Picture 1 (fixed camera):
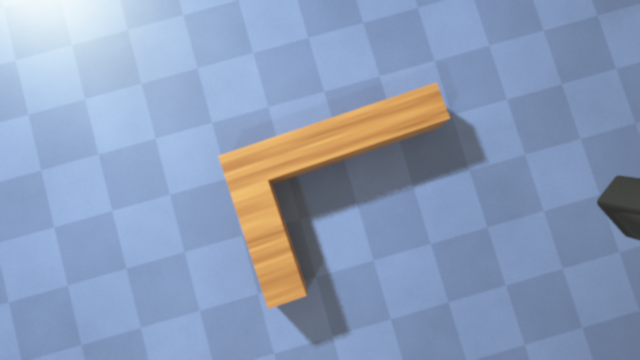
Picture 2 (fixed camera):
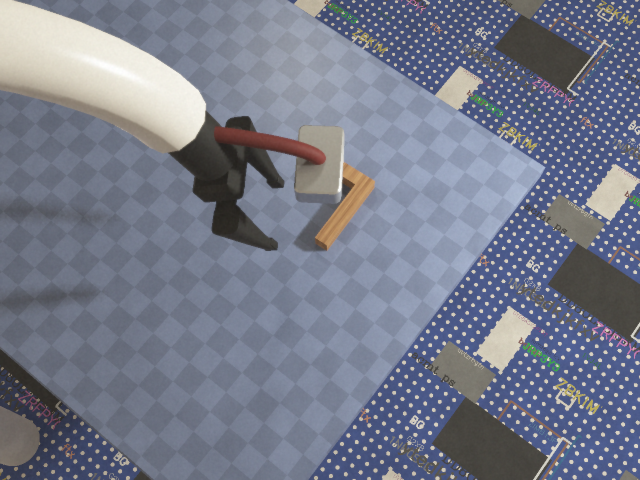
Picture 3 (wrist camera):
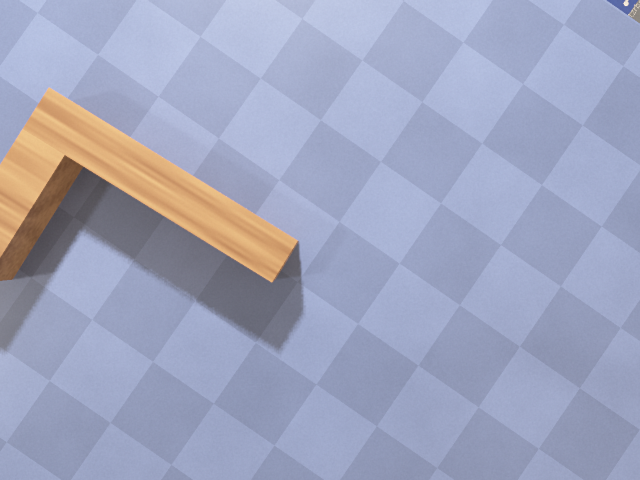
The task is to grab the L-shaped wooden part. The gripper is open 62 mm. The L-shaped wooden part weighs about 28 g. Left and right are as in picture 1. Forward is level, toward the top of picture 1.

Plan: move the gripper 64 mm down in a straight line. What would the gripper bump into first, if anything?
Nothing
